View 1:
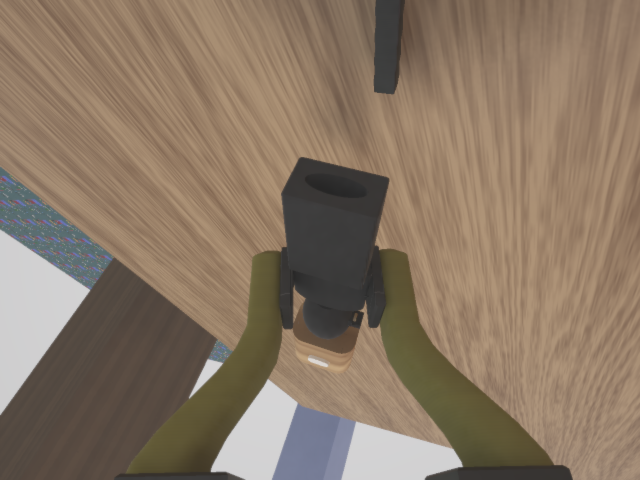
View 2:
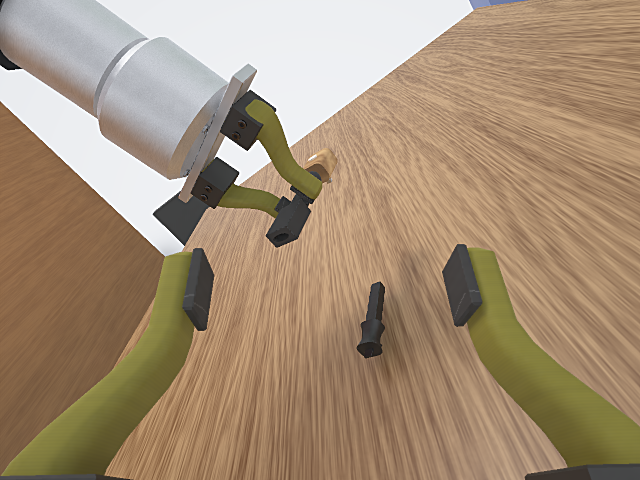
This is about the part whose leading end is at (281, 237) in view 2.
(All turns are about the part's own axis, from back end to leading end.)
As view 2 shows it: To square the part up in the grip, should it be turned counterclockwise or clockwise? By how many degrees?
counterclockwise, 20 deg

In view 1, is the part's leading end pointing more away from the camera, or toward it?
toward

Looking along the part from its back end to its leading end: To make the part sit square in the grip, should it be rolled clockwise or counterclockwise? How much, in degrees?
clockwise, 20 deg

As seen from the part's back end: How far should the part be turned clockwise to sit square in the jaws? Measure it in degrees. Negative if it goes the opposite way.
20
